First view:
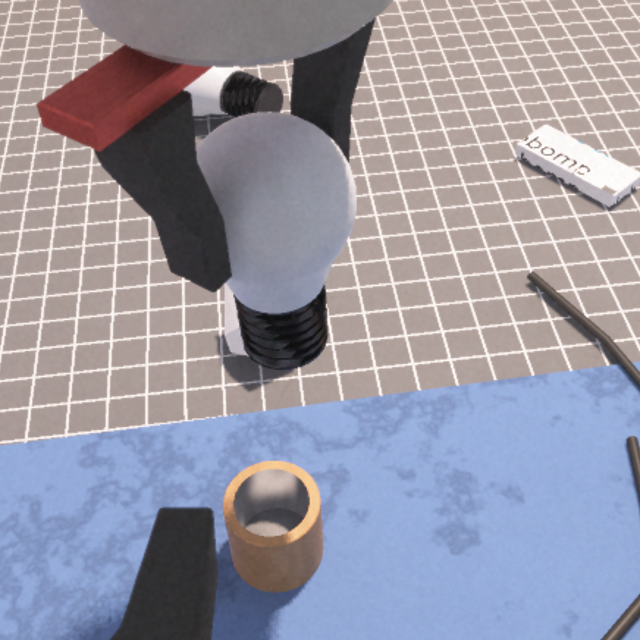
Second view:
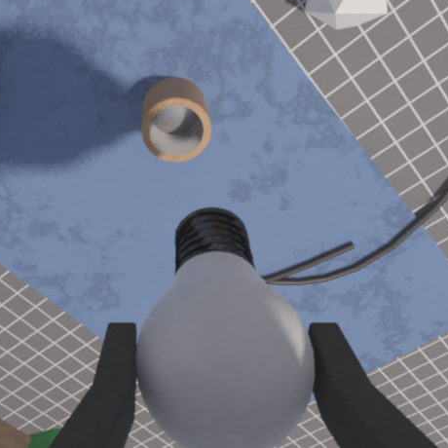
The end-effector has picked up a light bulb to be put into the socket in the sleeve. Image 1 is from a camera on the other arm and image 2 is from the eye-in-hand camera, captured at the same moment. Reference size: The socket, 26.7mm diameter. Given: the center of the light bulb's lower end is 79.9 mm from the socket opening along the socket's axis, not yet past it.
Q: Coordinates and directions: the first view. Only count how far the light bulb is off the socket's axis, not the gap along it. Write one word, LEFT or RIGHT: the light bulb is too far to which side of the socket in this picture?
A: RIGHT
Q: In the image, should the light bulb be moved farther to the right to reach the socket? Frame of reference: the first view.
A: No
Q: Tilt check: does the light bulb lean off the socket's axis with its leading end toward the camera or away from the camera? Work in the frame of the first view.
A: away
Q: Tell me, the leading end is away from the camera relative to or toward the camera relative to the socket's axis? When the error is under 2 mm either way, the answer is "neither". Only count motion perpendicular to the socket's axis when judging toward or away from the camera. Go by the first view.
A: away
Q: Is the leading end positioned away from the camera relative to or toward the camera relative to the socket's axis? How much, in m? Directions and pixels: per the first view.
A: 0.0041 m away
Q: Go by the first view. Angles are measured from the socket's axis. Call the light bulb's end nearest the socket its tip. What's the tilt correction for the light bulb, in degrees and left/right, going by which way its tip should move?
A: 2° left
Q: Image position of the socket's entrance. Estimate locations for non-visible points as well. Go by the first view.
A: (271, 501)
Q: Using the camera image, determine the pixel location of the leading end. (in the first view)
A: (285, 337)
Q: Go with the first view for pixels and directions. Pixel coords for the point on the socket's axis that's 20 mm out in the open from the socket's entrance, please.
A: (267, 469)
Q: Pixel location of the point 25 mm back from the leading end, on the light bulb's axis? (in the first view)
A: (278, 280)
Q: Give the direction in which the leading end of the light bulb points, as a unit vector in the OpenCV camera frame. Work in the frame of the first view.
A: [0.07, 0.71, 0.70]
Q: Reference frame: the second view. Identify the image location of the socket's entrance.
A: (176, 131)
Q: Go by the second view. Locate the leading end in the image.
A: (211, 235)
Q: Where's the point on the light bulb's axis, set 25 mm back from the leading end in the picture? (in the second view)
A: (215, 283)
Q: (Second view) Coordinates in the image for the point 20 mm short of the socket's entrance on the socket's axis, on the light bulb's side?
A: (177, 149)
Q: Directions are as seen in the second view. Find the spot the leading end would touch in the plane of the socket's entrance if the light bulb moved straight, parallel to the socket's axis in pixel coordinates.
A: (195, 140)
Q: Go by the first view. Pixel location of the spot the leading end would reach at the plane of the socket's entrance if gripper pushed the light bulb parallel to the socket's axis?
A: (299, 488)
